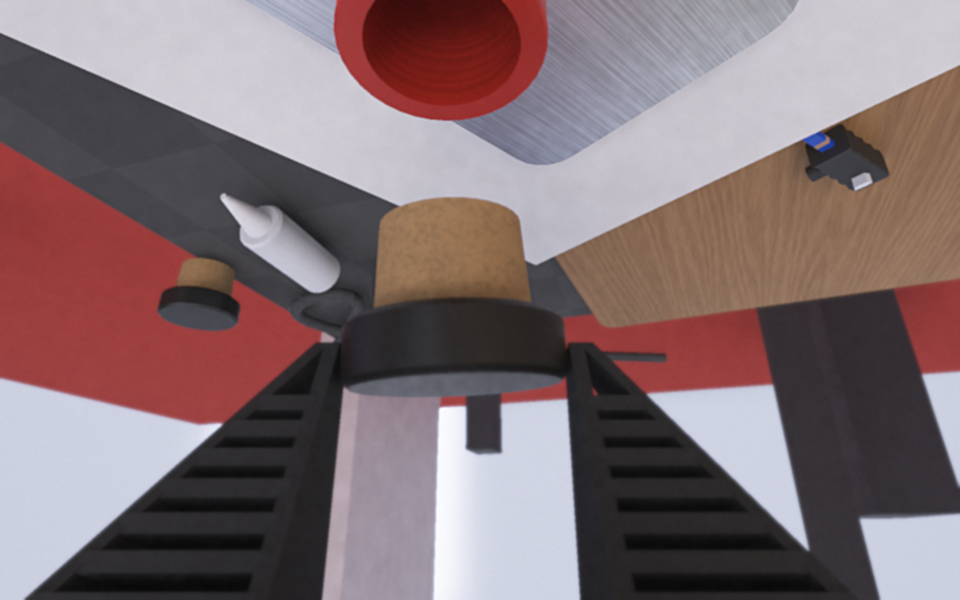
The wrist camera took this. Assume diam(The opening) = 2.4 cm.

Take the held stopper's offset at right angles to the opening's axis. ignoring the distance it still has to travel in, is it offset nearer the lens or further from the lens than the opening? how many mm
further from the lens, 13.4 mm
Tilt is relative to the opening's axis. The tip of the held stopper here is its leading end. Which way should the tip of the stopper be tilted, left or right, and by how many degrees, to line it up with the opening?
Right, 3.3 degrees
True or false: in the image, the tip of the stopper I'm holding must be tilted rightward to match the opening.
True
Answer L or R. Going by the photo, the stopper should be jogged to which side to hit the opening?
L
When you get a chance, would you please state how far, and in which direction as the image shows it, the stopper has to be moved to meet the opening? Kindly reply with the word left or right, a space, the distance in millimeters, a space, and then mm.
left 2.1 mm
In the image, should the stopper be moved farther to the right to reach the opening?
No
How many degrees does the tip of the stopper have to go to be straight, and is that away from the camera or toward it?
8.2°, away from the camera
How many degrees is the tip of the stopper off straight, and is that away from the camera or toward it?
8.2°, toward the camera
